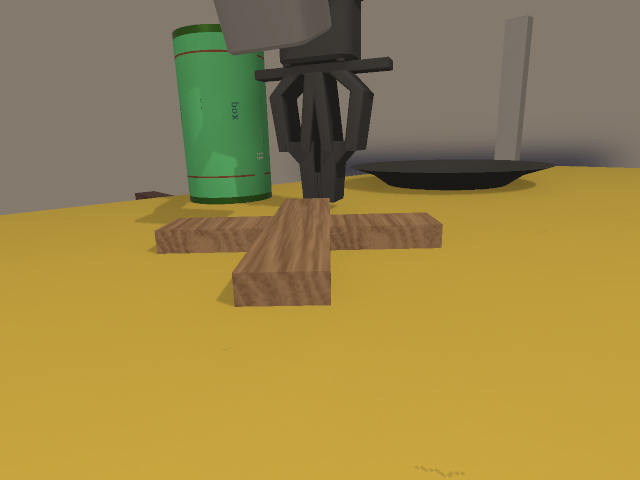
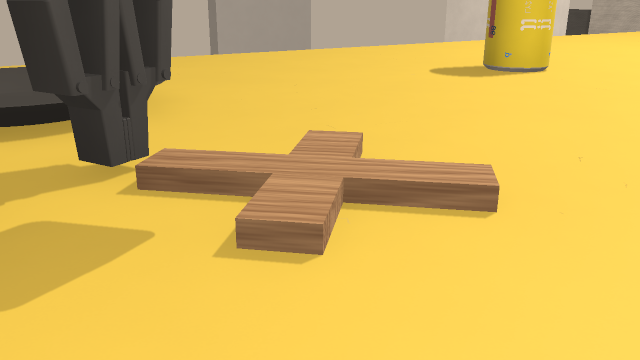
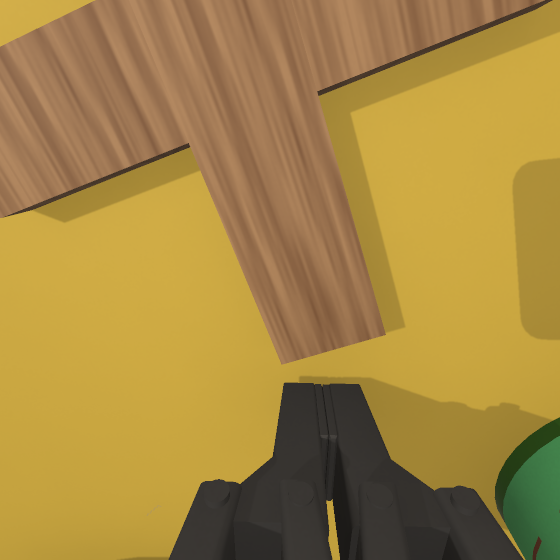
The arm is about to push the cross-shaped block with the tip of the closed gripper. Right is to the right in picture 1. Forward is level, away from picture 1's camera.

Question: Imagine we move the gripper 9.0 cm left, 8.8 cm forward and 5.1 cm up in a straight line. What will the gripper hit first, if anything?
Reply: The can
